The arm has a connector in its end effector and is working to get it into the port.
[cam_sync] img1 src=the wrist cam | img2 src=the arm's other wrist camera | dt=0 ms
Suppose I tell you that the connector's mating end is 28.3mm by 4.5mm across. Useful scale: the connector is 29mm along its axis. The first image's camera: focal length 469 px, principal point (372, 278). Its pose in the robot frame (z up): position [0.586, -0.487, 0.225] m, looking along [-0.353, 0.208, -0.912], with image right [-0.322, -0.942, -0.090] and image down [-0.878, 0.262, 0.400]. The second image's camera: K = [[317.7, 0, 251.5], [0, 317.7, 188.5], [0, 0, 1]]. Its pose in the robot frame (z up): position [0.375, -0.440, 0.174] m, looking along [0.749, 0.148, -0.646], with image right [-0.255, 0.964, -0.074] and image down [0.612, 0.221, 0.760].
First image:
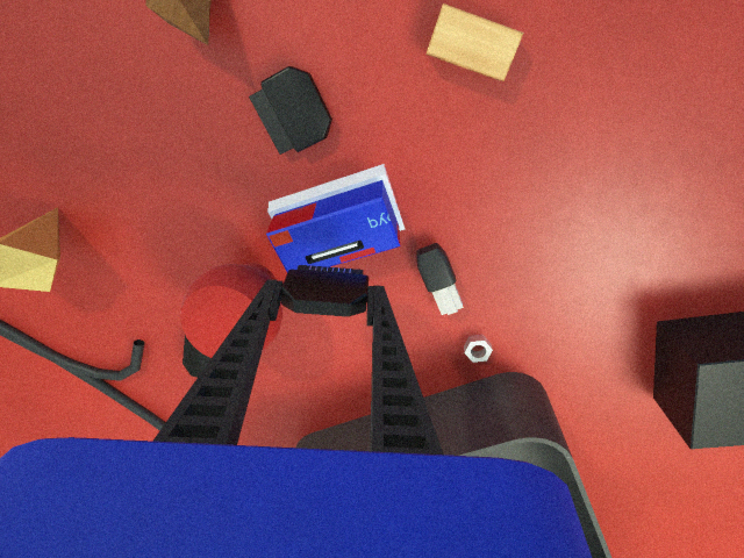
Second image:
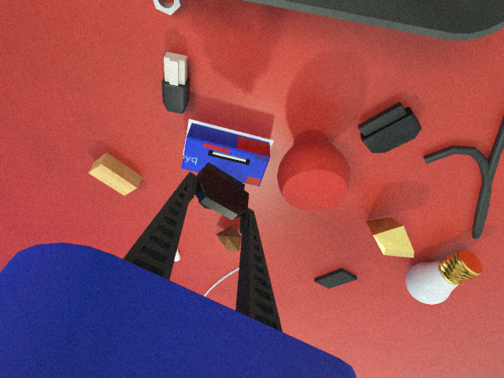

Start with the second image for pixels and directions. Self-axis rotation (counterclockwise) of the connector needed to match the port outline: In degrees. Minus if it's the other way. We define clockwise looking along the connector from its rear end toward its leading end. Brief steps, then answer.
Across its leading end, its midline runs from (206, 163) to (243, 186)
Matched to the port, that would run from (203, 170) to (247, 180)
So it's rolled about 23° clockwise
Final answer: 23
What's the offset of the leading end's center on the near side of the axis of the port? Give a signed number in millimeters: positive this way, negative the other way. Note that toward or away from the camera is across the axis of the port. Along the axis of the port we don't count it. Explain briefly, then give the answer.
The second image: leading end at (225, 175), port at (229, 157)
The first image: leading end at (330, 271), port at (334, 252)
Let g be the gap along the axis, d the offset away from the second image's camera, and s the offset to the right in the second image
s ≈ -0.9 mm
In the second image it looks 11.4 mm out along the axis: 0.55 g + 0.84 d = 11.4
In the first image it looks 8.4 mm out along the axis: 0.53 g - 0.68 d + 0.5 s = 8.4
Solving: g = 18.5 mm, d = 1.4 mm
Final answer: -1.4
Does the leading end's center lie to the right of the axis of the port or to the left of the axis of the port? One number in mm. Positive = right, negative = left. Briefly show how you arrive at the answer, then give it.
Leading end at (225, 175), port at (229, 157)
Gap along the axis ≈ 18.6 mm
Pushed straight in, it lands at (227, 159)
Its miss has a component of 1.3 px left
Scale that way ≈ 1.5 px/mm
Offset = 1.3 / 1.5 = 0.9 mm
Final answer: -0.9
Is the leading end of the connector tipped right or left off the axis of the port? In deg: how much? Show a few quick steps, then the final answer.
Leading end at (225, 175)
20 mm back along its center line: (221, 197)
If it were straight, that would be at (222, 195)
The difference has a component of 0.7 px left
At about 1.74 px/mm, that's 0.7 / 1.74 = 0.4 mm
Its rear end leans asin(0.4 / 20) = 1° that way, so its leading end points right
Final answer: 1° right
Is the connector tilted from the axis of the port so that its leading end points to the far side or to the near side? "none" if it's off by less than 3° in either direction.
Near side
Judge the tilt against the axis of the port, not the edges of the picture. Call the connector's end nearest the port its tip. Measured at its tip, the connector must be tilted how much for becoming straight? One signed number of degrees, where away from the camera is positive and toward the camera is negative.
+4°
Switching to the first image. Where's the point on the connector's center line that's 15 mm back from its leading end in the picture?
(326, 289)
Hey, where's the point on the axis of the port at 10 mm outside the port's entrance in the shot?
(332, 263)
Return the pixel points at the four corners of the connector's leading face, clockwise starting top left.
(298, 264), (363, 269), (363, 278), (298, 273)
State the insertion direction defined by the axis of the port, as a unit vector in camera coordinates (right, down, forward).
[0.02, -0.57, 0.82]
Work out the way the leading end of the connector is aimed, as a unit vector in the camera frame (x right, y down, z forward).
[0.04, -0.50, 0.86]
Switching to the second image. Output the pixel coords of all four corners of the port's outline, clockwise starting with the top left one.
(209, 149), (250, 159), (248, 165), (207, 155)
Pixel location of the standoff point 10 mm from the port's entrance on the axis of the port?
(228, 166)
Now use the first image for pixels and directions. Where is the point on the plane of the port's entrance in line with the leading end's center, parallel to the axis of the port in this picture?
(334, 249)
